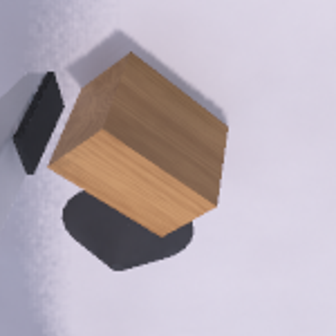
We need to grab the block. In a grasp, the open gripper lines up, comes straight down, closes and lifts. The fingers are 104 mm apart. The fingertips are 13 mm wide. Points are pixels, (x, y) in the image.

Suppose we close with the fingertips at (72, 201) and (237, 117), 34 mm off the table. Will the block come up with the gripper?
Yes
